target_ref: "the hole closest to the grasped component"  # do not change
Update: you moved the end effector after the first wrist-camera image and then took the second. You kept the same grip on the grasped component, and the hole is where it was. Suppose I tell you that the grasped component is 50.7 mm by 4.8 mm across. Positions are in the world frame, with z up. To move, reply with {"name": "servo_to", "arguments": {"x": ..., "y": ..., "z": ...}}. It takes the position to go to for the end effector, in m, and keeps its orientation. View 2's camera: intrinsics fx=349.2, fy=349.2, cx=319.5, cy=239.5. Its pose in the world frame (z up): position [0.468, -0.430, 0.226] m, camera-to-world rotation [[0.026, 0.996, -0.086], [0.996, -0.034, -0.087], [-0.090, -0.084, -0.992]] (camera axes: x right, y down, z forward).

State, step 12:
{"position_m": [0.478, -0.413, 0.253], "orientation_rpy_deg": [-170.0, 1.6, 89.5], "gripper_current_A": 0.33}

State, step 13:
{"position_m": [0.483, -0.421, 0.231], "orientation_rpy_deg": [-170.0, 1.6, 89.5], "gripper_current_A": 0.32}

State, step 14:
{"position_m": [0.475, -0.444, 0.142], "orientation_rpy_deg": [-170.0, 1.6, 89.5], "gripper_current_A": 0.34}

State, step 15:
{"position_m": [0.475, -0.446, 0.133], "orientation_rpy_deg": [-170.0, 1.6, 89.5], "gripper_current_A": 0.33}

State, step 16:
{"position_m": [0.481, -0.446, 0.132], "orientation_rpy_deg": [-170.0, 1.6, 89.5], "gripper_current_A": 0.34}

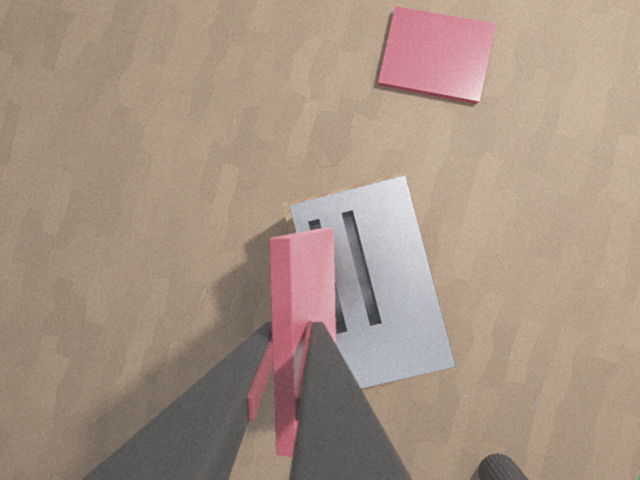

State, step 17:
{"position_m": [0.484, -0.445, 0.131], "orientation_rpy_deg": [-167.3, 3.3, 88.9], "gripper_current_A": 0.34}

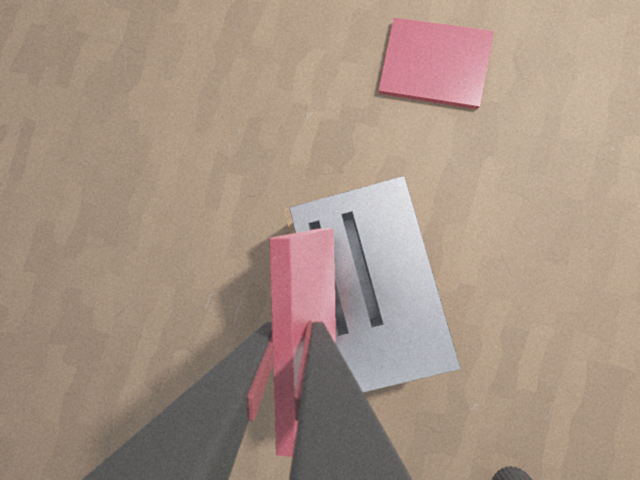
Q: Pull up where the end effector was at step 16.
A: [0.481, -0.446, 0.132]
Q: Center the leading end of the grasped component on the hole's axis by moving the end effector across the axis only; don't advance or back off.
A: {"name": "servo_to", "arguments": {"x": 0.479, "y": -0.446, "z": 0.131}}
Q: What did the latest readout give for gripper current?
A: 0.34 A
